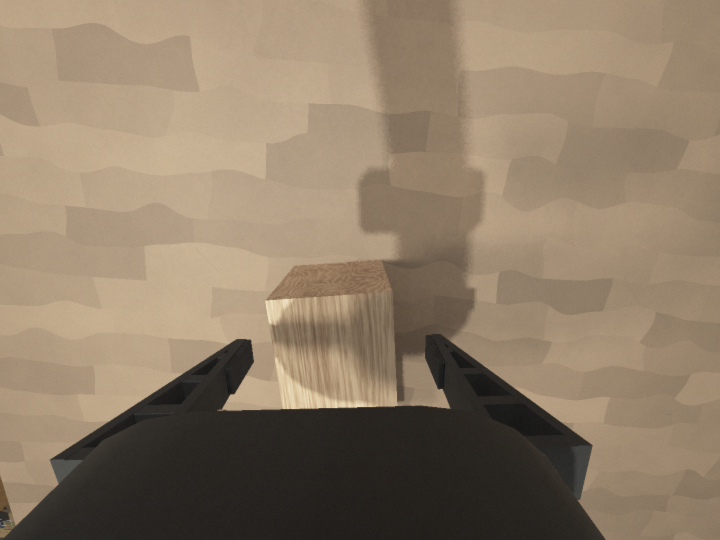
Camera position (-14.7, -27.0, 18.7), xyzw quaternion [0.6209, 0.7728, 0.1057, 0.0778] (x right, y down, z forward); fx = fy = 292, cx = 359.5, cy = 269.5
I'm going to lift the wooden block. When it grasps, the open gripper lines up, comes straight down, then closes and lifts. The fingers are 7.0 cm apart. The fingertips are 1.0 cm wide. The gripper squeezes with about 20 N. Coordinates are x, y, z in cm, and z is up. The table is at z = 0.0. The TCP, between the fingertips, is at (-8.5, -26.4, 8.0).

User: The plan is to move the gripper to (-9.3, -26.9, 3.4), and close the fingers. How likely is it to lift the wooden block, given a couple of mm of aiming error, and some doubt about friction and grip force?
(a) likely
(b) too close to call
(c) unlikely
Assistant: a

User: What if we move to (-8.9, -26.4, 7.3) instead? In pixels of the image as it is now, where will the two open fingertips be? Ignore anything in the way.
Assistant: (259, 334) and (423, 330)

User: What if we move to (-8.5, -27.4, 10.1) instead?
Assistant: (202, 376) and (409, 371)
